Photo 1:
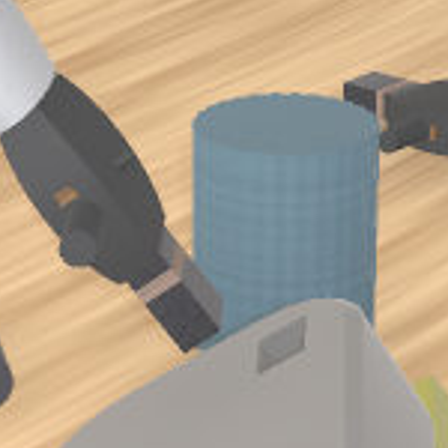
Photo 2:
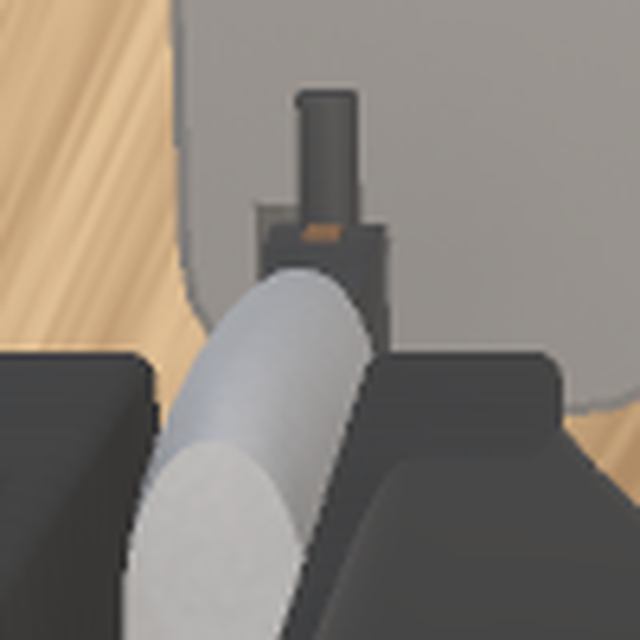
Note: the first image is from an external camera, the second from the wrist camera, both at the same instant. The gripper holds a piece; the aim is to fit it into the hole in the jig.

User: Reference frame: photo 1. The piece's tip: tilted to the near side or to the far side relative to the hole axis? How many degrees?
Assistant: near side, 1°
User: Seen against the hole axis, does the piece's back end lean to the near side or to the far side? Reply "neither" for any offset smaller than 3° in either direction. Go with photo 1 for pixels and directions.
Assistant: neither
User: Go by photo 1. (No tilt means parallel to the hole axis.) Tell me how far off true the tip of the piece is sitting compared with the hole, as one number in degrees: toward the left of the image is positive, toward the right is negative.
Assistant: -4°
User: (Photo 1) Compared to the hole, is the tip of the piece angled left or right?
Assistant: Right.
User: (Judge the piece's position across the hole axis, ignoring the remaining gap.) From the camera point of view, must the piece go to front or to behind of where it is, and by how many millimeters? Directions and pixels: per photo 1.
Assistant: To front, 2 mm
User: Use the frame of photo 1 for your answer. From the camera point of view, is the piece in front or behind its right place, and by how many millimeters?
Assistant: Behind, 2 mm
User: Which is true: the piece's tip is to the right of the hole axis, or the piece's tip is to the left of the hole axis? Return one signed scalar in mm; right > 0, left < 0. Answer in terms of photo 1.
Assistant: -5
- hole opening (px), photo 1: (281, 345)
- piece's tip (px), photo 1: (204, 327)
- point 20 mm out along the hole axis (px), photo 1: (174, 186)
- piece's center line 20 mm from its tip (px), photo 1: (84, 176)
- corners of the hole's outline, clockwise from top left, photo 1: (259, 340), (305, 314), (304, 349), (256, 375)
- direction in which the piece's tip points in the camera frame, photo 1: [0.61, 0.75, 0.27]
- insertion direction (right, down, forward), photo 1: [0.55, 0.78, 0.29]
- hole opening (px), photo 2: (295, 263)
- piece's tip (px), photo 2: (362, 289)
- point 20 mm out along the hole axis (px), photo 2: (231, 334)
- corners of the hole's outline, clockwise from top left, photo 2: (254, 203), (333, 204), (335, 324), (257, 322)
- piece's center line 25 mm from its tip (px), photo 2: (319, 389)
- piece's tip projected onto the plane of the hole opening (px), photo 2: (376, 272)
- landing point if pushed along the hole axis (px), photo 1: (233, 369)
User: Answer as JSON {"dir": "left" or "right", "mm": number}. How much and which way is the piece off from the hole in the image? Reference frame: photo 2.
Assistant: {"dir": "right", "mm": 6}
